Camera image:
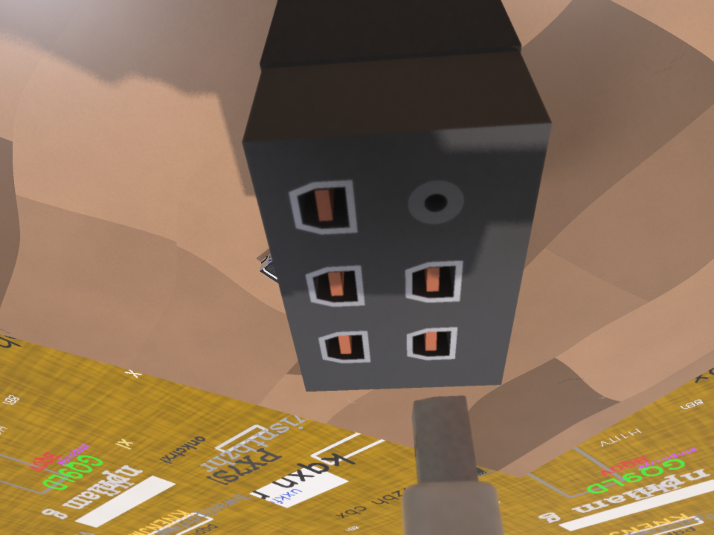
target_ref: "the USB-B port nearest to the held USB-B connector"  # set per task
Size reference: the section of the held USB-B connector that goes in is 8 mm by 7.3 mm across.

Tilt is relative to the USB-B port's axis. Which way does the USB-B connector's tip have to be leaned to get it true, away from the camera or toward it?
Away
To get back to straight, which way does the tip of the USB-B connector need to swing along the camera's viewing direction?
Away from the camera
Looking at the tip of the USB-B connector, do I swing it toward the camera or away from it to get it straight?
Away
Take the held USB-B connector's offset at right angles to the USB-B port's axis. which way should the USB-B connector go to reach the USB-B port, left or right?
right
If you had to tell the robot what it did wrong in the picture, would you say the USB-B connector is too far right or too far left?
I'd say it's too far left.
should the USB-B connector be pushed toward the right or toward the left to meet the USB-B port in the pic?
toward the right
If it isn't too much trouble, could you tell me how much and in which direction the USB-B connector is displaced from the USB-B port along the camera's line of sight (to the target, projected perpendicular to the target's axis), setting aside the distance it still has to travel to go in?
3 mm toward the camera
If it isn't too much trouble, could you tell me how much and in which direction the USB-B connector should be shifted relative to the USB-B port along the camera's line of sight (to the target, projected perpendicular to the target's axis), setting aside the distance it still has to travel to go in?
3 mm away from the camera
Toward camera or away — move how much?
3 mm away from the camera.
